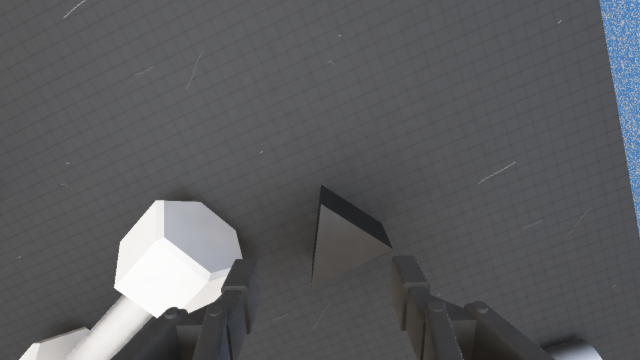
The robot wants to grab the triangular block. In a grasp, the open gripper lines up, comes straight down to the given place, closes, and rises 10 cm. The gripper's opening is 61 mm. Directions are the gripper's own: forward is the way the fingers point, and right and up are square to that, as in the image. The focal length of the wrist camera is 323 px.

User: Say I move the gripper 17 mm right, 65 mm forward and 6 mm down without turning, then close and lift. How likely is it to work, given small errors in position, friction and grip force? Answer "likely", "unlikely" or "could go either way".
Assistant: likely

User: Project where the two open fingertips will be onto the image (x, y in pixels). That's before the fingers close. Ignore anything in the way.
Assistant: (302, 230) and (395, 228)

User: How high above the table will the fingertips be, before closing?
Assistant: 15 mm

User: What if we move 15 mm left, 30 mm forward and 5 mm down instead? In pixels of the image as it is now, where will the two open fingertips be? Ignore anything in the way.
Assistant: (242, 257) and (351, 254)

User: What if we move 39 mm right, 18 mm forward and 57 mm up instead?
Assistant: (340, 150) and (471, 147)

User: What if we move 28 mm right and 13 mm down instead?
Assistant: (320, 303) and (449, 300)

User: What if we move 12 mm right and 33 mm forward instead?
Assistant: (291, 245) and (400, 243)
